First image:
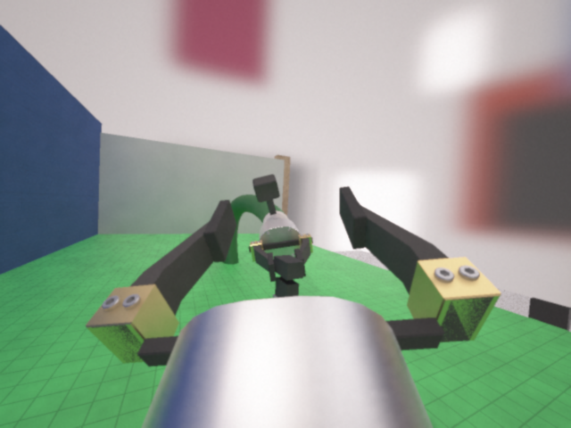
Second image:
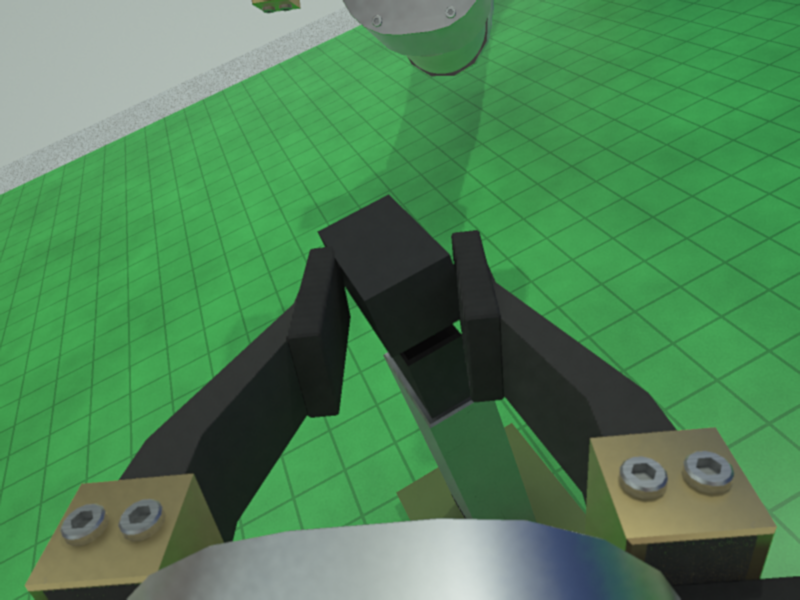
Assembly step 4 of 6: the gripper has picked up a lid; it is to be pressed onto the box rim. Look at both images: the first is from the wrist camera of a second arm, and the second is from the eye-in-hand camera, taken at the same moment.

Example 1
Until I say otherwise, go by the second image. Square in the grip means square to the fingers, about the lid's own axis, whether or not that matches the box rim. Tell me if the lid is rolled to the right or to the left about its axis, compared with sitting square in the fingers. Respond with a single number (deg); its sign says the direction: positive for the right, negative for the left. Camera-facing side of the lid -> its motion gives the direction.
+23
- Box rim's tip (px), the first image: (287, 280)
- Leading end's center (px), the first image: (287, 274)
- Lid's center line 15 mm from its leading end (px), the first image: (288, 261)
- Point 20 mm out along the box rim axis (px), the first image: (287, 263)
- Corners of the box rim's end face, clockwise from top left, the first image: (275, 277), (286, 275), (299, 283), (287, 285)
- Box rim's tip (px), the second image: (410, 318)
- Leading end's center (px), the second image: (401, 298)
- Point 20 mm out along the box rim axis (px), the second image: (386, 261)
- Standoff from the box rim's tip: 6.9 mm
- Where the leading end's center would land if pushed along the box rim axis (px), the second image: (409, 317)
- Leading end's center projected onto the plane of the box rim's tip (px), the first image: (287, 280)
